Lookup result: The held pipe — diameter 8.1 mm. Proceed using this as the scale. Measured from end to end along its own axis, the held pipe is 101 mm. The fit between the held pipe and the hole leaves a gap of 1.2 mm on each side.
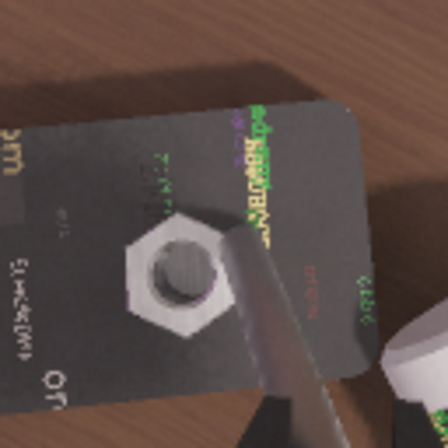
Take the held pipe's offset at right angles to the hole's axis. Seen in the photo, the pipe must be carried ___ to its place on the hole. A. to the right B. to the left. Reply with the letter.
B
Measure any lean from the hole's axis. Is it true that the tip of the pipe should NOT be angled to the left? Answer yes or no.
yes
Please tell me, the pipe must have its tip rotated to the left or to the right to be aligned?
To the right.
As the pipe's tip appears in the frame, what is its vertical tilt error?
Tip tilted up
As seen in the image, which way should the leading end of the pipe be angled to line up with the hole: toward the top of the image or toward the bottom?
bottom
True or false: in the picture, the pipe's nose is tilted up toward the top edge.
True
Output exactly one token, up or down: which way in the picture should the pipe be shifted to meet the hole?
down
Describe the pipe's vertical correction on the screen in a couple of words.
Move it down
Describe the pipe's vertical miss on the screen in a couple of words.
Too far up
